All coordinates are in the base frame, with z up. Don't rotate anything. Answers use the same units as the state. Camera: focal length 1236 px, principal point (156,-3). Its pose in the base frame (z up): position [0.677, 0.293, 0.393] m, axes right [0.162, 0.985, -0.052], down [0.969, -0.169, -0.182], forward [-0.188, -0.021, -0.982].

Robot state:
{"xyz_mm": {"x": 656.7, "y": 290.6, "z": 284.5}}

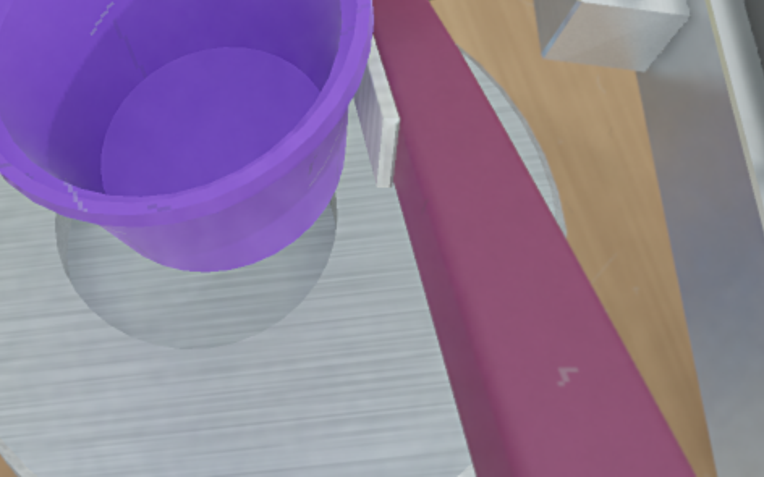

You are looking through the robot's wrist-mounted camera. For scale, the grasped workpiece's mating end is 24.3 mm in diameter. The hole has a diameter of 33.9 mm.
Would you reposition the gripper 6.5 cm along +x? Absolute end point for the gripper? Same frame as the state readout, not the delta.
{"x": 721.7, "y": 290.6, "z": 284.5}

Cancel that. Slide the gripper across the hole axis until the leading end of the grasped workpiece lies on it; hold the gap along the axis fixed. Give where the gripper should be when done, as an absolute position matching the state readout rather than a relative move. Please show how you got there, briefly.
Now at {"x": 656.7, "y": 290.6, "z": 284.5}
Move by {"x": -9.0, "y": -3.7, "z": -4.2}
x: 656.7 - 9.0 = 647.7
y: 290.6 - 3.7 = 286.9
z: 284.5 - 4.2 = 280.3
Answer: {"x": 647.7, "y": 286.9, "z": 280.3}
